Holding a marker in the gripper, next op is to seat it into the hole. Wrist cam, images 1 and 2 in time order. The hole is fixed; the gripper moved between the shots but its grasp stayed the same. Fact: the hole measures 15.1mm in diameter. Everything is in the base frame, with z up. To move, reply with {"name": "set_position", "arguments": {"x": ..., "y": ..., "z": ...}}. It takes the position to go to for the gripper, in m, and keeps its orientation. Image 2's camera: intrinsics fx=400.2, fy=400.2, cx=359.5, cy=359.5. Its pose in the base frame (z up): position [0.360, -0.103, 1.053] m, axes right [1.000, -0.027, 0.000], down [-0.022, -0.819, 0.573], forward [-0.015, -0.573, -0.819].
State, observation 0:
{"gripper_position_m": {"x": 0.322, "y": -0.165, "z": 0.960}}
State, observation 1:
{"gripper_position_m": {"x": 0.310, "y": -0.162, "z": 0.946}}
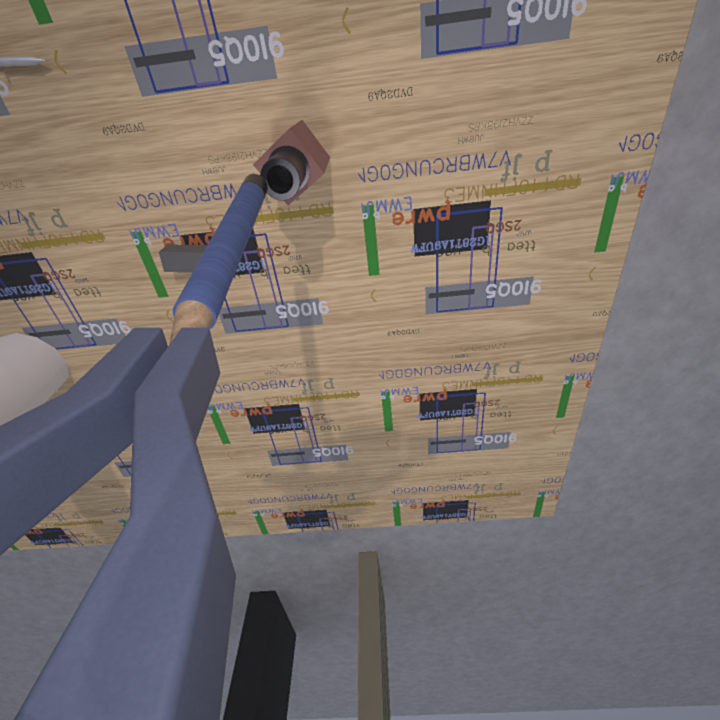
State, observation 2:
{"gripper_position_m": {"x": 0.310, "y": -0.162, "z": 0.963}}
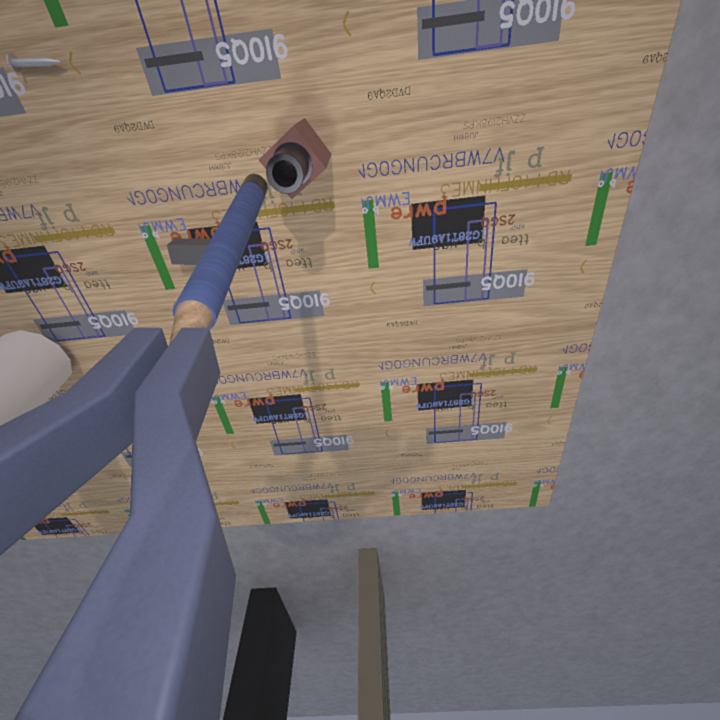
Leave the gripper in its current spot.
{"name": "set_position", "arguments": {"x": 0.310, "y": -0.162, "z": 0.963}}
